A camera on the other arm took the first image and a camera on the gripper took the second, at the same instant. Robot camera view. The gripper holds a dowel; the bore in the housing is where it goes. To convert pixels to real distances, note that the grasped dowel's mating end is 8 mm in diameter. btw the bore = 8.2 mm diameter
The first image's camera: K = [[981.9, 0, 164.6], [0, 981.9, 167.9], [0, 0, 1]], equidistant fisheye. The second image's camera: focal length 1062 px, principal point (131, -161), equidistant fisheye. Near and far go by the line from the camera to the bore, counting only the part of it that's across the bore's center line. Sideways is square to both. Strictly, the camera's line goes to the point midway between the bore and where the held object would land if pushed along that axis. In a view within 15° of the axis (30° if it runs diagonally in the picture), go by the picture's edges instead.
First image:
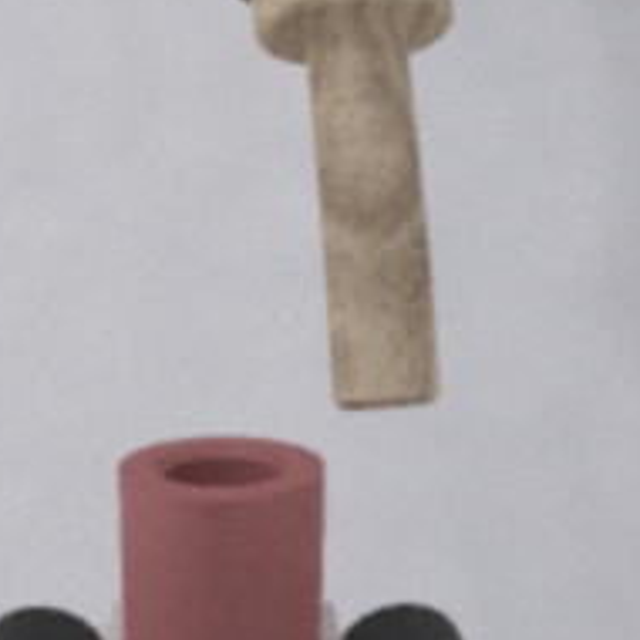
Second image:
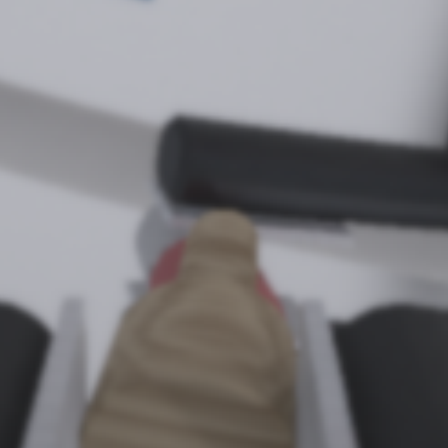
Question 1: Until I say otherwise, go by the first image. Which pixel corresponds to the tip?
(387, 407)
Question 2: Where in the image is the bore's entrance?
(221, 464)
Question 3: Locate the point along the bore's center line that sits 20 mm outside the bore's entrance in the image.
(218, 176)
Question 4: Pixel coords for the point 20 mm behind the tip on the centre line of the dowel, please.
(366, 141)
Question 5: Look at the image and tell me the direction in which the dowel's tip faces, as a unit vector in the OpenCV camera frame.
[0.05, 0.97, -0.23]
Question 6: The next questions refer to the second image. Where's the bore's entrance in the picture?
(225, 329)
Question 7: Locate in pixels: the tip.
(223, 241)
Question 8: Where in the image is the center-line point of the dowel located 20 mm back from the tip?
(211, 316)
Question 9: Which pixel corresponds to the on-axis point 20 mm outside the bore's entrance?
(263, 413)
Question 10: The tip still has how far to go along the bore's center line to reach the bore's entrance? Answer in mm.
3.0 mm
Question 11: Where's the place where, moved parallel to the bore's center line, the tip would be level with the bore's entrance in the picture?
(218, 232)
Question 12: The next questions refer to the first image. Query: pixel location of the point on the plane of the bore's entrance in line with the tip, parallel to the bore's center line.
(386, 445)
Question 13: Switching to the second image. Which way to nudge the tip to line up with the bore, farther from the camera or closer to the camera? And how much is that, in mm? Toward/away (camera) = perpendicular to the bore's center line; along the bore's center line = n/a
11.9 mm farther
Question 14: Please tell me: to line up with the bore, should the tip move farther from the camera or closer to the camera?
farther
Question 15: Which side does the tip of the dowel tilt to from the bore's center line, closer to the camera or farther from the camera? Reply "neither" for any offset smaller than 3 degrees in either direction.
farther
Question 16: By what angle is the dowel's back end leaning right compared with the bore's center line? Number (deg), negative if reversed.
-12.8
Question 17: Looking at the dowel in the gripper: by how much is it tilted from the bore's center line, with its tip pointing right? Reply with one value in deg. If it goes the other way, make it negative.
12.8
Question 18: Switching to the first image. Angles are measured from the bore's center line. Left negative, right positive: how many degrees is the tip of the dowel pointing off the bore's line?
3.7°
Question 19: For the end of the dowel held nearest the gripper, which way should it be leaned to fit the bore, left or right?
right
